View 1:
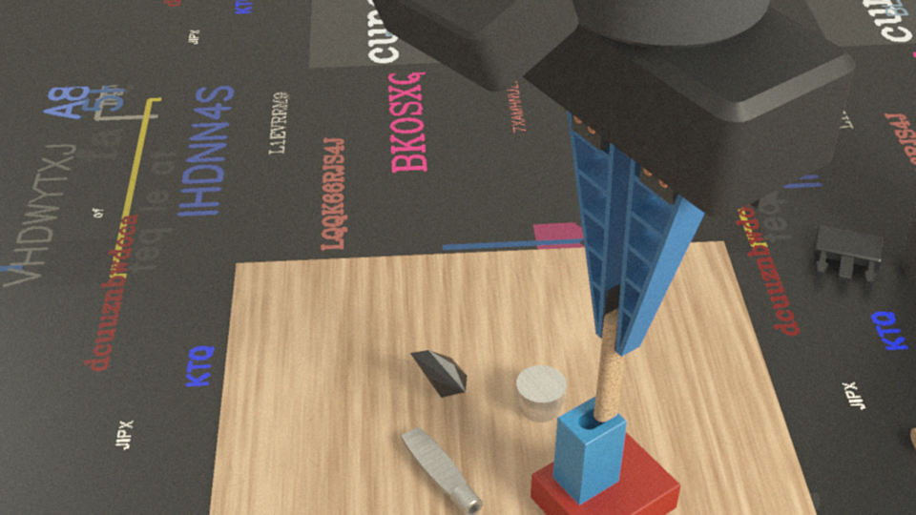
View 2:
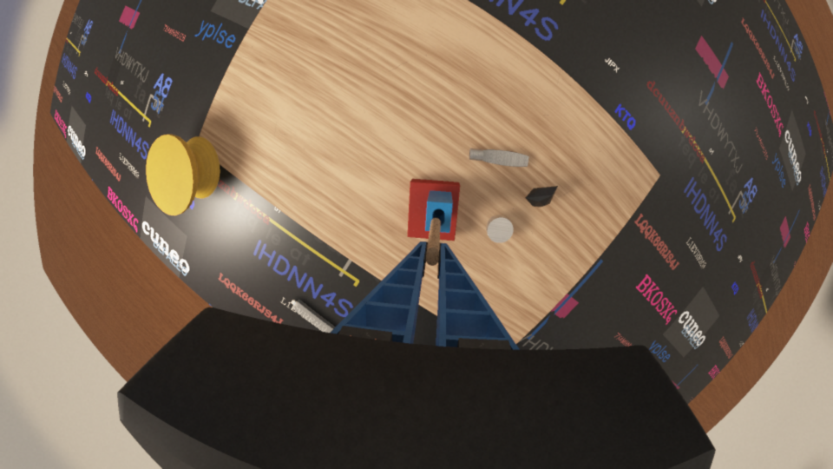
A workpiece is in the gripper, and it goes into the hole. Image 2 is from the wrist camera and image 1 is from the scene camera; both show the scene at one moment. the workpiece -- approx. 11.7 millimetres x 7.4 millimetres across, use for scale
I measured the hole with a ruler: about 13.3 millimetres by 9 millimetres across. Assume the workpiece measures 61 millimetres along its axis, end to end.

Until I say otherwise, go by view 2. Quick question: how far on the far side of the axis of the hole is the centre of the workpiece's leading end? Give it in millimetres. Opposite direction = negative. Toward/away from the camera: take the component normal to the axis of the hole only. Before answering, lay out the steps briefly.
View 2: leading end at [435, 225], hole at [438, 217]
View 1: leading end at [605, 413], hole at [592, 418]
Let g be the gap along the axis, d the offset away from view 2's camera, and s the offset to the right in view 2
s ≈ -2.1 mm
In view 2 it looks 6.2 mm out along the axis: 0.28 g + 0.96 d + 0.02 s = 6.2
In view 1 it looks 3.2 mm out along the axis: 0.65 g + 0.54 d + 0.54 s = 3.2
Solving: g = 1.7 mm, d = 6.0 mm
Answer: +6.0
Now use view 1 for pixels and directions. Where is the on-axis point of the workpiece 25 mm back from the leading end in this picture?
[610, 375]
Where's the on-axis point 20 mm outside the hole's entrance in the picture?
[595, 388]
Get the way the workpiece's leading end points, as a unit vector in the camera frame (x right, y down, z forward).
[0.01, 0.74, 0.67]
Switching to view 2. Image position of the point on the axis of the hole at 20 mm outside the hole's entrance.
[438, 225]
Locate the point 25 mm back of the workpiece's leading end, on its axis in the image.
[434, 235]
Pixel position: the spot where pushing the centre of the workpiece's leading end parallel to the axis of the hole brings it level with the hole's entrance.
[435, 224]
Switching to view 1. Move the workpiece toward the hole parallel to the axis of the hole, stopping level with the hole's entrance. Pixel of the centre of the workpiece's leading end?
[605, 415]
